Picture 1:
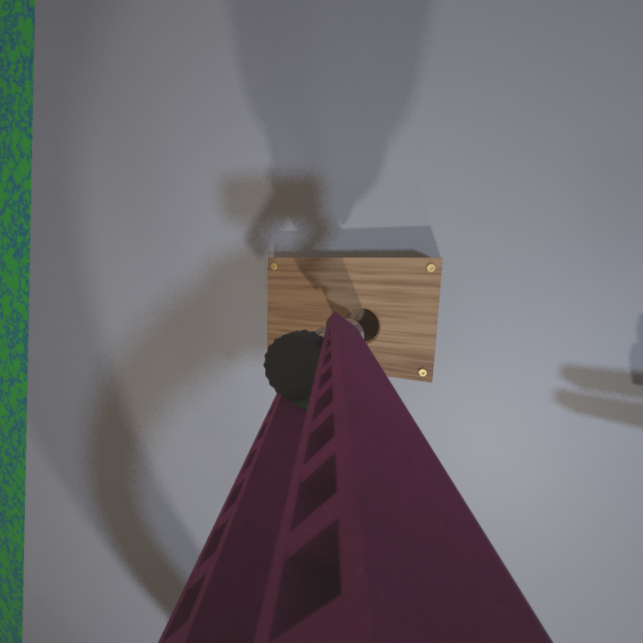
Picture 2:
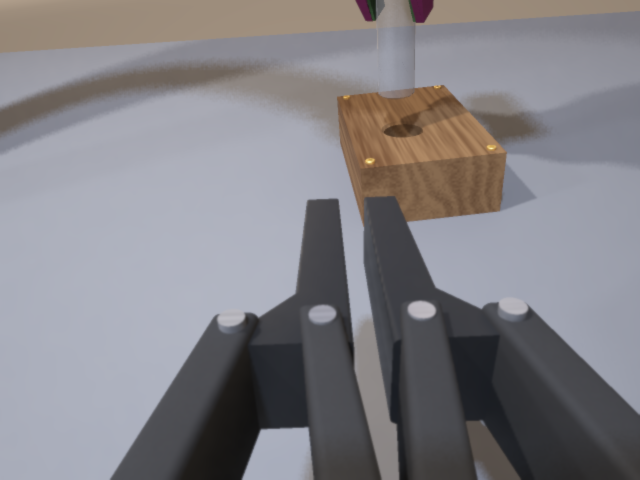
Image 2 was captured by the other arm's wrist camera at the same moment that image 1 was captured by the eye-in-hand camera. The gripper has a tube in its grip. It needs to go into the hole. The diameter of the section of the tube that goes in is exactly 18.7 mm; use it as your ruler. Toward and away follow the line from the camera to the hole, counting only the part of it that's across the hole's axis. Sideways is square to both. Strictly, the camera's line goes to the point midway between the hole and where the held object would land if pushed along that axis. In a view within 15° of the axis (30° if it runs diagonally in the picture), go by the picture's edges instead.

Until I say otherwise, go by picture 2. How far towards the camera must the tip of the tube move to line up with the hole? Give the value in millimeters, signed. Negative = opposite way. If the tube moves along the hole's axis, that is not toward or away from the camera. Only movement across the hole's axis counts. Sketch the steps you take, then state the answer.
Picture 2: tip at [396, 93], hole at [403, 128]
Picture 1: tip at [347, 334], hole at [361, 325]
Let g be the gap along the axis, d the offset away from picture 2's camera, and s the offset to the right in picture 2
s ≈ -3.7 mm
In picture 2 it looks 18.2 mm out along the axis: 0.93 g + 0.37 d = 18.2
In picture 1 it looks 1.4 mm across the axis (down is positive): -0.66 d - 0.75 s = 1.4
Solving: g = 18.7 mm, d = 2.1 mm
So: 2.1

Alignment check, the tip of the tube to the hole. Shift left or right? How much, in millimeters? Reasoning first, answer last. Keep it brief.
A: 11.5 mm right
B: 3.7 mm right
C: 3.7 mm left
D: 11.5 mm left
Tip at [396, 93], hole at [403, 128]
Gap along the axis ≈ 18.8 mm
Pushed straight in, it lands at [396, 127]
Its miss has a component of 6.9 px left
Scale that way ≈ 1.87 px/mm
Offset = 6.9 / 1.87 = 3.7 mm
So: B

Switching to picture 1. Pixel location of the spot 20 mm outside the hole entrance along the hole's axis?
[352, 329]

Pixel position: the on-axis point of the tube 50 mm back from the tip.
[315, 354]

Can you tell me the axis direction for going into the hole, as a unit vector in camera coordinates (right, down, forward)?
[0.37, -0.11, 0.92]

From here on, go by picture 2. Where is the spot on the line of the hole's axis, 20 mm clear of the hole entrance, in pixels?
[403, 92]

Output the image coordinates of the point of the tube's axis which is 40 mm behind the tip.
[395, 12]

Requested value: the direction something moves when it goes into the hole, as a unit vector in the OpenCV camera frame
[0.09, 0.83, 0.55]

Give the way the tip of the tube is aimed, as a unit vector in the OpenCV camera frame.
[0.09, 0.81, 0.57]

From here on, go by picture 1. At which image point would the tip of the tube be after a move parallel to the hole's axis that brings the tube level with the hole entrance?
[356, 330]
